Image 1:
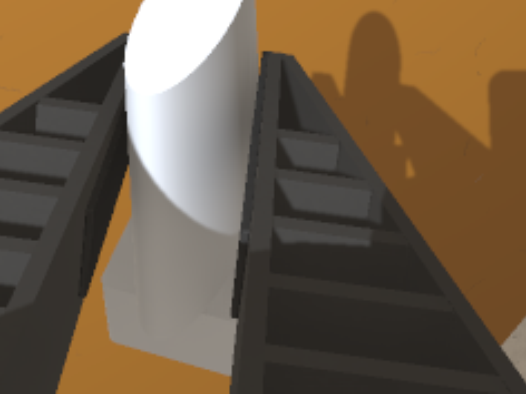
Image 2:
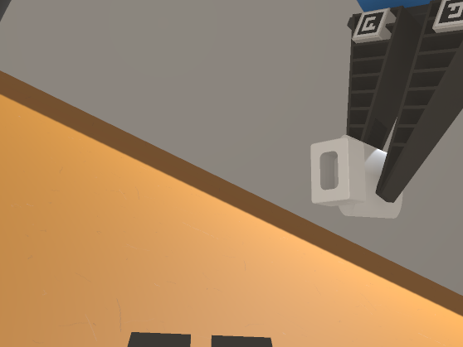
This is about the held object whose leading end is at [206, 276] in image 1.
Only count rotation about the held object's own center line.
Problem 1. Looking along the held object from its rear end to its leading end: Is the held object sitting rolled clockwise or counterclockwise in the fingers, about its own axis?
clockwise
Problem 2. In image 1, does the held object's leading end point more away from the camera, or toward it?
away
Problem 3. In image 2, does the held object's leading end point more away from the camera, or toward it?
toward
